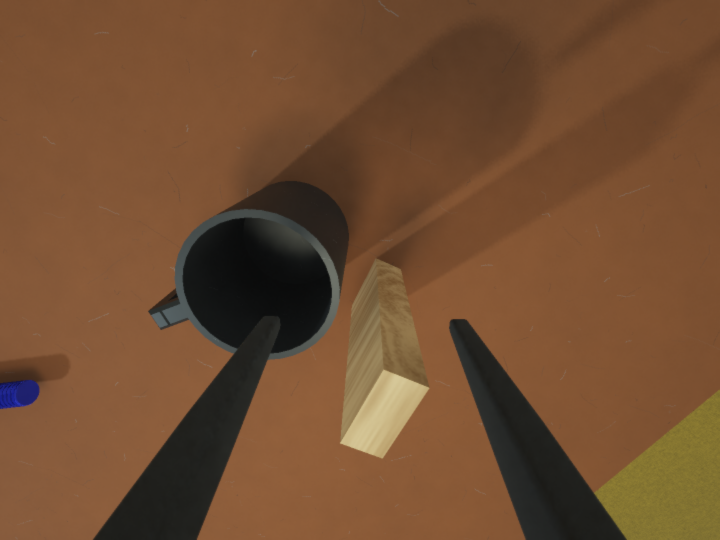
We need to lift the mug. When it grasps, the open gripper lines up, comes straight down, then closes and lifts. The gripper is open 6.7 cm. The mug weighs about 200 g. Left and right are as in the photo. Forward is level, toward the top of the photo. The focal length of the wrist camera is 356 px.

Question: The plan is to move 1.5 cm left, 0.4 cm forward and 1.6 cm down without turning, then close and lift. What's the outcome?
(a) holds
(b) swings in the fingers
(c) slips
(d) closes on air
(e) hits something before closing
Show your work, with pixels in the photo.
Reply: Open fingertips: (253, 294) and (407, 296)
Their height above the table: 9.4 cm
Way in: clear.
Between the pads: nothing. They close 0.6 cm short of it.
Answer: d

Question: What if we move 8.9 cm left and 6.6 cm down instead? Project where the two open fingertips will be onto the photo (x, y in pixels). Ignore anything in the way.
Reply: (151, 262) and (268, 264)

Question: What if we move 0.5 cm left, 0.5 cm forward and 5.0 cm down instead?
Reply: (291, 265) and (419, 267)
